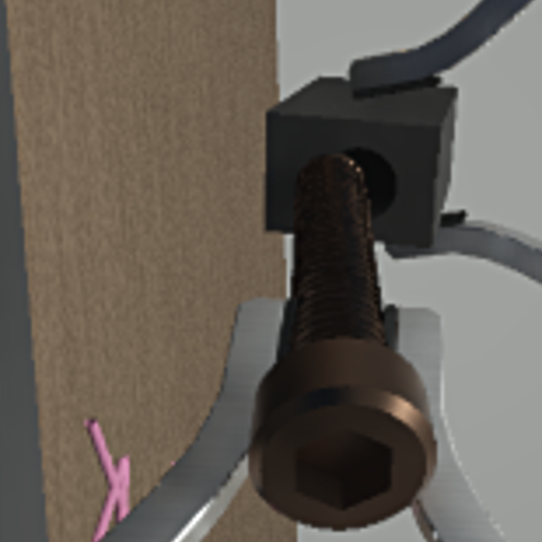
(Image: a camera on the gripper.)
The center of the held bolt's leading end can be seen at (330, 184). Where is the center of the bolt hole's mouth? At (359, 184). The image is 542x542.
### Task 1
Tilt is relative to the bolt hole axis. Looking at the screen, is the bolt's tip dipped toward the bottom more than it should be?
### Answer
No
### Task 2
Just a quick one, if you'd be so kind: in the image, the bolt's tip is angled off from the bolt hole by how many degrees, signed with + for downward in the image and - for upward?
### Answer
-9°
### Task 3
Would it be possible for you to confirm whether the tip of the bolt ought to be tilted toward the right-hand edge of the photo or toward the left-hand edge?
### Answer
It ought to be tilted toward the right-hand edge.
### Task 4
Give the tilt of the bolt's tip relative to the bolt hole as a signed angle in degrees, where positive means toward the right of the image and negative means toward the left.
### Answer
-13°
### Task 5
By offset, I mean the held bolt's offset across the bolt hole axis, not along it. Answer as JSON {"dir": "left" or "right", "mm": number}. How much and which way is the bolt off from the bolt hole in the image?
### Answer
{"dir": "left", "mm": 6}
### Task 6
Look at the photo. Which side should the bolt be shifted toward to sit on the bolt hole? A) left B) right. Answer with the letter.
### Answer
B
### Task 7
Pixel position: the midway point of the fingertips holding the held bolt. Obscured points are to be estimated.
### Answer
(342, 309)
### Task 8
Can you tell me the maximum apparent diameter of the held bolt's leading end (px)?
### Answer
65 px
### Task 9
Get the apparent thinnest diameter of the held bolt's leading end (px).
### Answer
58 px
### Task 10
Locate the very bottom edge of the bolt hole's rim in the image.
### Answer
(360, 220)
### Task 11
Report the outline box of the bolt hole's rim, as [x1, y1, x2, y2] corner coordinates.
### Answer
[323, 147, 397, 220]
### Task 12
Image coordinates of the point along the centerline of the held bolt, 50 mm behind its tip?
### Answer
(336, 307)
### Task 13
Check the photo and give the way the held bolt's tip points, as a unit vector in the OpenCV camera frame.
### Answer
[-0.08, -0.44, 0.89]
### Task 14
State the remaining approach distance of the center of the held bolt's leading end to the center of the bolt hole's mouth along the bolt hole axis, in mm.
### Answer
3 mm
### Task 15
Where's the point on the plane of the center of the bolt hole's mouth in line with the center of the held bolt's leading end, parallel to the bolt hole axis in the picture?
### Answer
(333, 180)
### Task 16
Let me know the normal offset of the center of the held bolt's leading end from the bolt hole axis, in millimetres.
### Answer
6 mm
